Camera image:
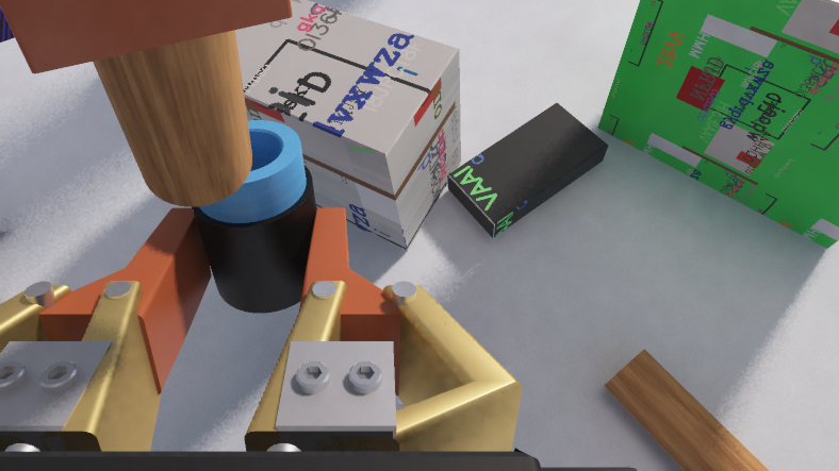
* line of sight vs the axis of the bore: 58°
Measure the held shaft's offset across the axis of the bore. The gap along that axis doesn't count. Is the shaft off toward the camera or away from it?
toward
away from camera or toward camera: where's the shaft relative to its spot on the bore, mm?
toward camera, 33.4 mm
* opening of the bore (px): (243, 149)
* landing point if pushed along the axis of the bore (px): (225, 257)
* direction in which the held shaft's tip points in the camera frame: [-0.10, 0.58, 0.81]
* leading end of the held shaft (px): (198, 161)
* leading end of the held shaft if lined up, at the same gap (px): (225, 65)
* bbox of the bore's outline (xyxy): [205, 129, 281, 171]
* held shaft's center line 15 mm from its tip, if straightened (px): (173, 74)
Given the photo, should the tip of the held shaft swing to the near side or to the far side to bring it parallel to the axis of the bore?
near side
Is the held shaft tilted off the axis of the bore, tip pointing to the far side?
yes
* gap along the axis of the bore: 20.9 mm
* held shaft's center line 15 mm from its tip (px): (180, 95)
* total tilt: 20°
